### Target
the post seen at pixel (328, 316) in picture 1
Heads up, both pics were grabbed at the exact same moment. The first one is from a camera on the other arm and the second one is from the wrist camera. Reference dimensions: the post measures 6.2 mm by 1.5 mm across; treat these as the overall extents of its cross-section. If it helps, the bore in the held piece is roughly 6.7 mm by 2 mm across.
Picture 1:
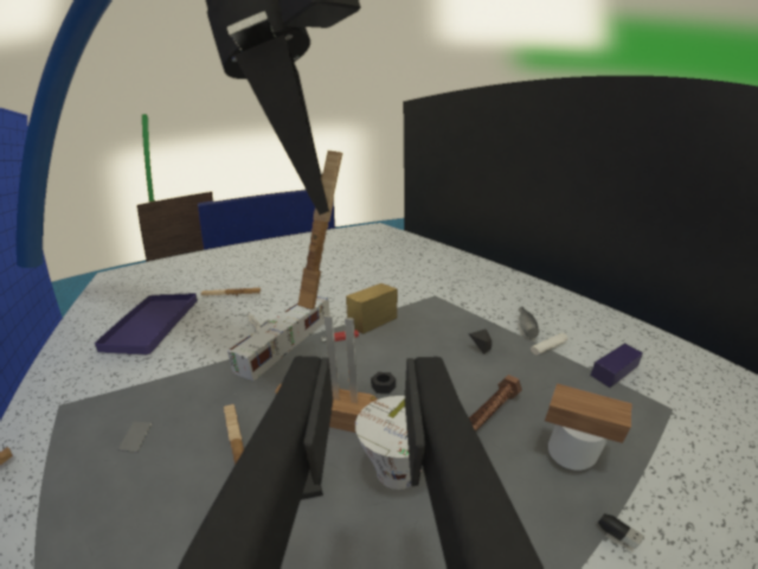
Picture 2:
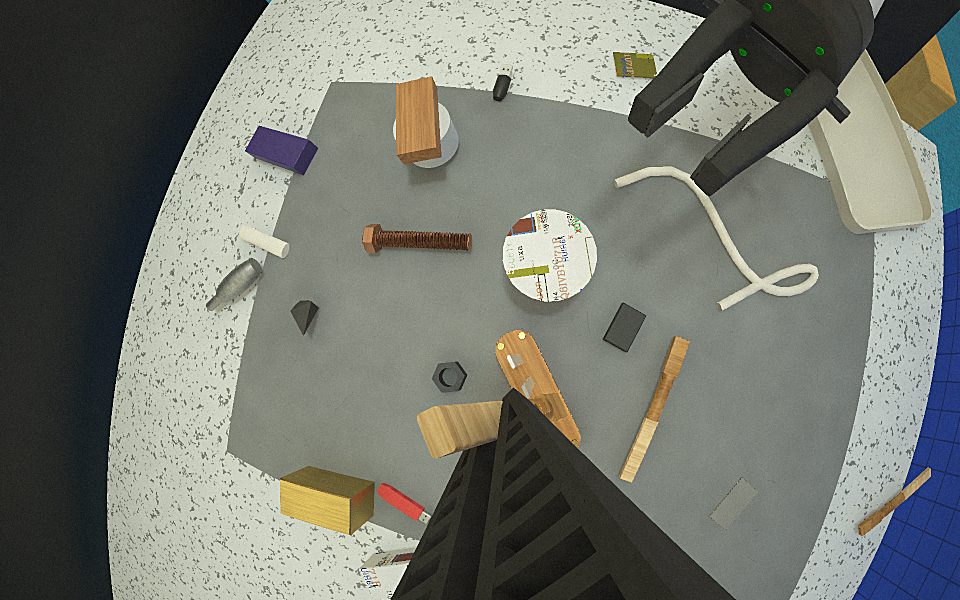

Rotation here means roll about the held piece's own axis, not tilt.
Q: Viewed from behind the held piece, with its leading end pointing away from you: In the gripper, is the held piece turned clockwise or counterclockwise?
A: clockwise

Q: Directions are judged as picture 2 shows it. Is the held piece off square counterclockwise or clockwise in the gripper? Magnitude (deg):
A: 19° clockwise

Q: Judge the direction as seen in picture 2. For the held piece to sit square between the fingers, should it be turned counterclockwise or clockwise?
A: counterclockwise

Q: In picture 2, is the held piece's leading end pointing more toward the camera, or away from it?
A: away
